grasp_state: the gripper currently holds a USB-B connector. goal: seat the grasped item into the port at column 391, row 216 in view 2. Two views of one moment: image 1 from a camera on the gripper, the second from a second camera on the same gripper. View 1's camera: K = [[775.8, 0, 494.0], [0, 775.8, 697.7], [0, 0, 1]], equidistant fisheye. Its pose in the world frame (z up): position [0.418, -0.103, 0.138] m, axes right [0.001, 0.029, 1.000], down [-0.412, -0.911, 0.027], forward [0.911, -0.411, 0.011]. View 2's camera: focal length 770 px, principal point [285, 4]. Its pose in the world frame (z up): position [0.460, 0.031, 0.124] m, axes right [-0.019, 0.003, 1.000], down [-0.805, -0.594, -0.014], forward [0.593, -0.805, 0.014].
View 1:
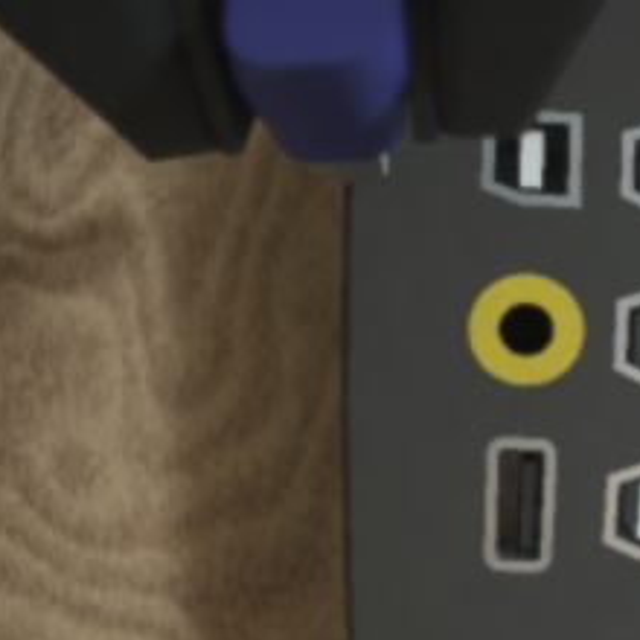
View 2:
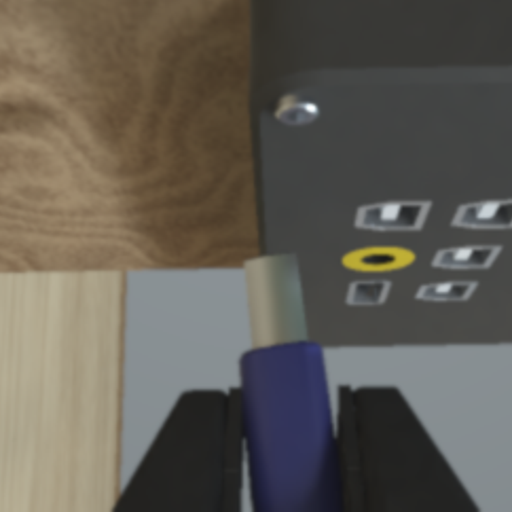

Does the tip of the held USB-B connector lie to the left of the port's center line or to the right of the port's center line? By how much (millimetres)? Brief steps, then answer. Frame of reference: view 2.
Tip at [270, 263], port at [391, 216]
Gap along the axis ≈ 6.4 mm
Pushed straight in, it lands at [269, 220]
Its miss has a component of 121.6 px to the left
Scale that way ≈ 6.78 px/mm
Offset = 121.6 / 6.78 = 17.9 mm
Answer: left, 17.9 mm

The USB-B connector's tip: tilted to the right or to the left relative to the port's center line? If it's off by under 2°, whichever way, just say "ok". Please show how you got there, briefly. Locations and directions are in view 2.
Tip at [270, 263]
20 mm back along its center line: [287, 419]
If it were straight, that would be at [271, 420]
The difference has a component of 16.7 px to the right
At about 7.82 px/mm, that's 16.7 / 7.82 = 2.1 mm
Its tail end leans asin(2.1 / 20) = 6° that way, so its tip points to the left
Answer: left
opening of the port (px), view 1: [532, 157]
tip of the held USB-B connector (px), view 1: [350, 147]
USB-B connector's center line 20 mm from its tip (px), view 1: [331, 79]
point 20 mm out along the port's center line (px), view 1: [543, 96]
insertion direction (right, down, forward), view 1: [0.00, -0.41, 0.91]
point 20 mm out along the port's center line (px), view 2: [406, 362]
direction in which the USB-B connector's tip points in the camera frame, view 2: [-0.13, -0.80, 0.59]
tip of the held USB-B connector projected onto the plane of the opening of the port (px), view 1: [360, 163]

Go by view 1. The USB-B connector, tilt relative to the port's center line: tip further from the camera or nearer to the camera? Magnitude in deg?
further, 1°

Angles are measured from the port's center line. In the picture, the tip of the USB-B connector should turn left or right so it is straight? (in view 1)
right

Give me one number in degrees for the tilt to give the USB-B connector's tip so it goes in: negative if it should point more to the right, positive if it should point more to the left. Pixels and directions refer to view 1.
-6°
